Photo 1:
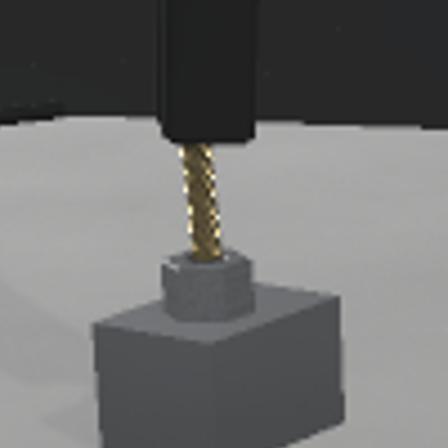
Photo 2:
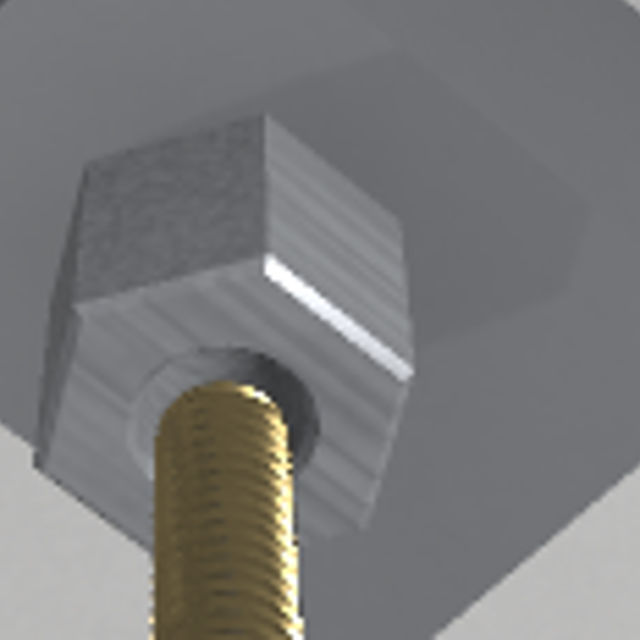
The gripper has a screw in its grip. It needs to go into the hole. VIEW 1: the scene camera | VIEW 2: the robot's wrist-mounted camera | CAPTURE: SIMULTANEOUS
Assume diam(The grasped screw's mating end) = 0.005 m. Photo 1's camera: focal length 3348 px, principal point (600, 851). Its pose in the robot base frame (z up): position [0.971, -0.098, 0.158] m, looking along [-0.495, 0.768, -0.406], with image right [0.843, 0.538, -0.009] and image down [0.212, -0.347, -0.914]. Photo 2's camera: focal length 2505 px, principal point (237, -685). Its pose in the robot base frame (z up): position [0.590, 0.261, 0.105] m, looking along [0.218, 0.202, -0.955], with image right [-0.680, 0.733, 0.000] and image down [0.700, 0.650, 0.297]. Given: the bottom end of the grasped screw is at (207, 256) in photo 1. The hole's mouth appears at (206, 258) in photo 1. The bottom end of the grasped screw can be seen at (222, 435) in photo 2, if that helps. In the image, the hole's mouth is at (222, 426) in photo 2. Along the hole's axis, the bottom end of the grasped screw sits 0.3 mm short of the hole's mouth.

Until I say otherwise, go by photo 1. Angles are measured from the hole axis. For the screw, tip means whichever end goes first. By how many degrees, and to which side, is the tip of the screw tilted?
2° to the right
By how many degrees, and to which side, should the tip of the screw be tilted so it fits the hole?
2° to the left
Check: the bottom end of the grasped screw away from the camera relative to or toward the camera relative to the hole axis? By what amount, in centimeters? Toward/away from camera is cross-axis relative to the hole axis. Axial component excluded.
0.00 cm
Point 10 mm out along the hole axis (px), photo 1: (202, 195)
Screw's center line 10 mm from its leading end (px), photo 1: (200, 193)
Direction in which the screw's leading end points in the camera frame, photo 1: [0.05, 0.92, 0.39]
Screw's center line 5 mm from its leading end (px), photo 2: (224, 535)
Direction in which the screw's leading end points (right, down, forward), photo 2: [-0.02, -0.26, 0.97]
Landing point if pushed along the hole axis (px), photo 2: (222, 430)
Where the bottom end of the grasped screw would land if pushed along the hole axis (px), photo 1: (207, 258)
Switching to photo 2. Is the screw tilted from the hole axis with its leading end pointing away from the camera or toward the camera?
Away
